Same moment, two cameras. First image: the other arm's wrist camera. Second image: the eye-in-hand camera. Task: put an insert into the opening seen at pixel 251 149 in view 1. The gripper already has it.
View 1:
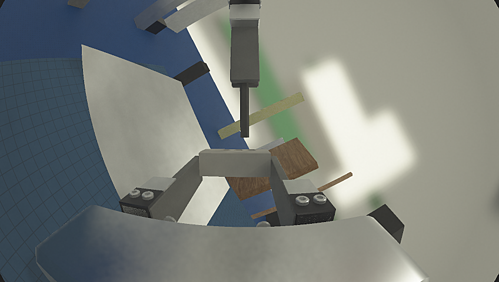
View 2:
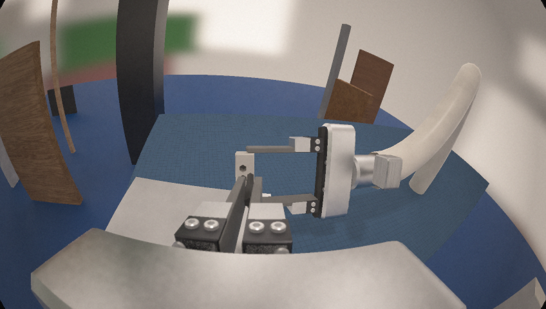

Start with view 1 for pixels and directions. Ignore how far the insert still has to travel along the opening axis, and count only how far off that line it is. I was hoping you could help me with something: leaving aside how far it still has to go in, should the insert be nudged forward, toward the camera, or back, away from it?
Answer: back

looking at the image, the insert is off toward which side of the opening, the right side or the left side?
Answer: the left side
